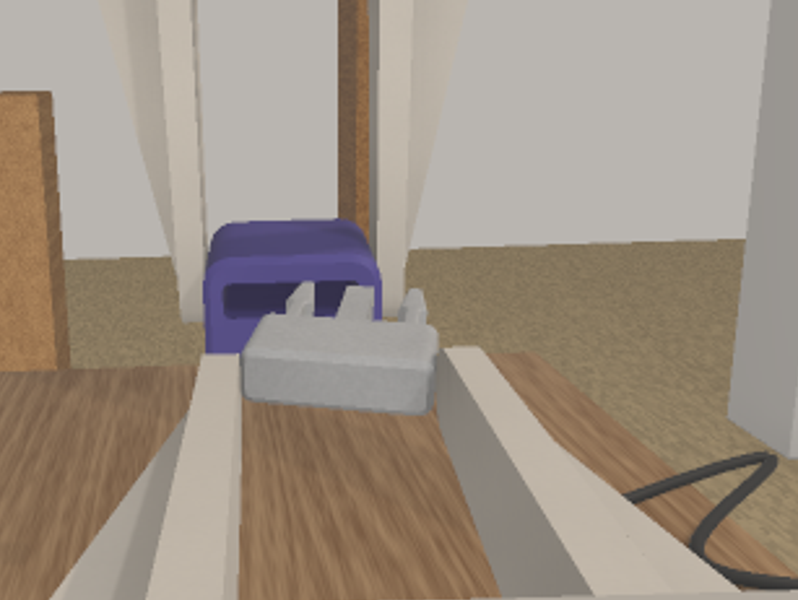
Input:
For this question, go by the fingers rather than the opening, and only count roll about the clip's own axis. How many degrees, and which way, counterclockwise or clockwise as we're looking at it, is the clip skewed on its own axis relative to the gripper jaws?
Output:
2 degrees clockwise
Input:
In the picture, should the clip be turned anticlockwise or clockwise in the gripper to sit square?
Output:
anticlockwise
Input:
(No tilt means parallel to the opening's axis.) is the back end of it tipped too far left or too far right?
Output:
left
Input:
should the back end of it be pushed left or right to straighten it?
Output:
right
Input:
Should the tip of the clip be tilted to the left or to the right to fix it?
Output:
The tip should be tilted to the left.
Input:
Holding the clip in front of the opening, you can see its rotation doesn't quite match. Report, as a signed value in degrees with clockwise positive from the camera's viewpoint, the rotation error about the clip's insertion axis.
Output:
+2 degrees
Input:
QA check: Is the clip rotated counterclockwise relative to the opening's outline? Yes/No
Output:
No
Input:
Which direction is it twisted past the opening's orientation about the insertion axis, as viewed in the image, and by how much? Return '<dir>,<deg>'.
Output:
clockwise,2
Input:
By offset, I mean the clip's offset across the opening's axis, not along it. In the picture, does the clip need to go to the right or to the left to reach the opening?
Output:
It needs to go to the left.
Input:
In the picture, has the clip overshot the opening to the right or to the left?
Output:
It has overshot to the right.
